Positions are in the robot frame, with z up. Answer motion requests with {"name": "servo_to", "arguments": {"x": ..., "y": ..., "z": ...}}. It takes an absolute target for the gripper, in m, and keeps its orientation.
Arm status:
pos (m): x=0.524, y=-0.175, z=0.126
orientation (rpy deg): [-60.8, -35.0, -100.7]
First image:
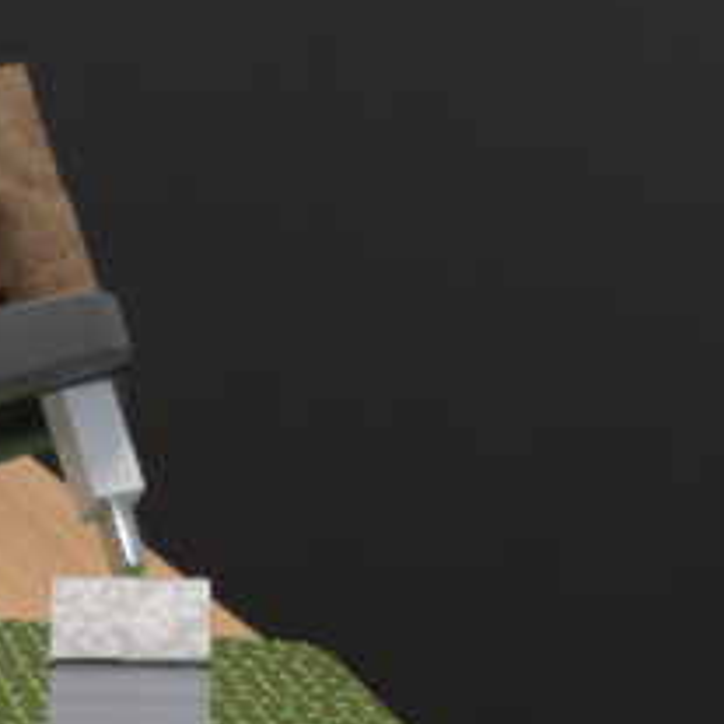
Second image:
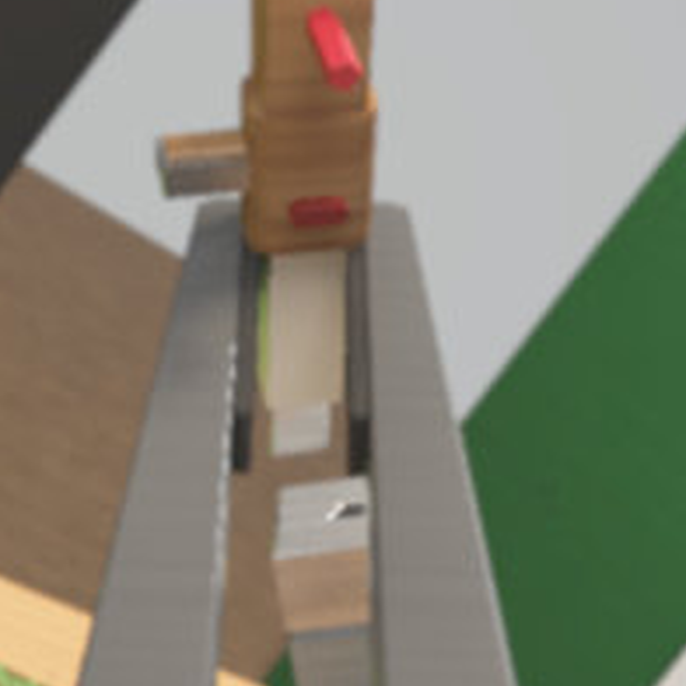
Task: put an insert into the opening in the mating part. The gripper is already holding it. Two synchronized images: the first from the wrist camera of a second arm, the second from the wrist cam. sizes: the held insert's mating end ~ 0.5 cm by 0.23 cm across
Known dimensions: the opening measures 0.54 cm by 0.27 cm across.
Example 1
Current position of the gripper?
x=0.524, y=-0.175, z=0.126

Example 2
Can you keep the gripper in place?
{"name": "servo_to", "arguments": {"x": 0.524, "y": -0.175, "z": 0.126}}

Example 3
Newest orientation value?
[-60.8, -35.0, -100.7]
